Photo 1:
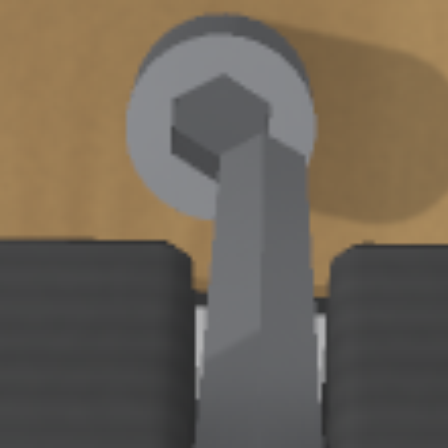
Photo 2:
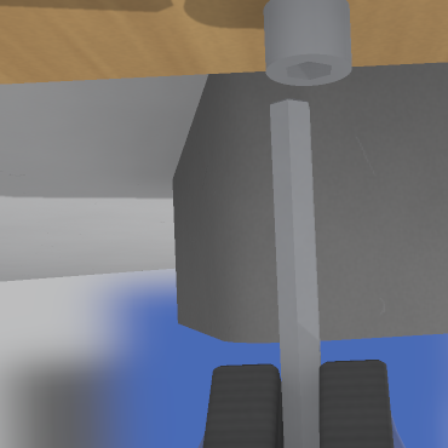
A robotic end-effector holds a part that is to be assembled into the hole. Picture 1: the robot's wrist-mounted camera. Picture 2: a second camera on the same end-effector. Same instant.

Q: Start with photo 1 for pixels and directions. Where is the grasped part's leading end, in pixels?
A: [262, 177]

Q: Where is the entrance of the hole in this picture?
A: [220, 128]

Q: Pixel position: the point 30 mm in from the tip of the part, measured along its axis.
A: [259, 425]

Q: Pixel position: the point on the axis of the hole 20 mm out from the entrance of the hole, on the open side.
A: [212, 235]

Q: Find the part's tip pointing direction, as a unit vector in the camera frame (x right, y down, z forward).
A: [0.01, -0.20, 0.98]

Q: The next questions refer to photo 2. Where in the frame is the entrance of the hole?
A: [308, 71]

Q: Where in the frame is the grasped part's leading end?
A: [289, 104]

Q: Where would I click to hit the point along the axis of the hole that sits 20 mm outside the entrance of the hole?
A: [315, 252]

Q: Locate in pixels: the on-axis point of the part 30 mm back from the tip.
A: [302, 385]

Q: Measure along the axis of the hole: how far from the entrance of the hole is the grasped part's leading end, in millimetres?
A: 4.1 mm

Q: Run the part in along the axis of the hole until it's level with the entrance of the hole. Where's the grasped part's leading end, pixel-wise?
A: [288, 67]

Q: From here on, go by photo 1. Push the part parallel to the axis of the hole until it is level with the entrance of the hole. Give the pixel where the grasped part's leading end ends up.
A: [262, 158]

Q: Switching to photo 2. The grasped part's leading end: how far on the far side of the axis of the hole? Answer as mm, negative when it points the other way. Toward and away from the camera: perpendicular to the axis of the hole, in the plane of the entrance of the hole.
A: -1.4

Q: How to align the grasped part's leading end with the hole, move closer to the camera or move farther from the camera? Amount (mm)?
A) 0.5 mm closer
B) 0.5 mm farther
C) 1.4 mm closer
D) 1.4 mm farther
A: D

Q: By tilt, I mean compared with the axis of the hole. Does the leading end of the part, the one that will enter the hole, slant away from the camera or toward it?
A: away

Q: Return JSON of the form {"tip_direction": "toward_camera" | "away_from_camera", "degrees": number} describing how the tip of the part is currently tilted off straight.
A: {"tip_direction": "away_from_camera", "degrees": 2}

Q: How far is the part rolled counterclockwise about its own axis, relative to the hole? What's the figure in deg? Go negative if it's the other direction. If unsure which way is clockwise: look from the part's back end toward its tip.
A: 3

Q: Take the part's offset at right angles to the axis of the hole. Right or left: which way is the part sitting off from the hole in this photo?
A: left

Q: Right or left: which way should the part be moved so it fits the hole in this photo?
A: right
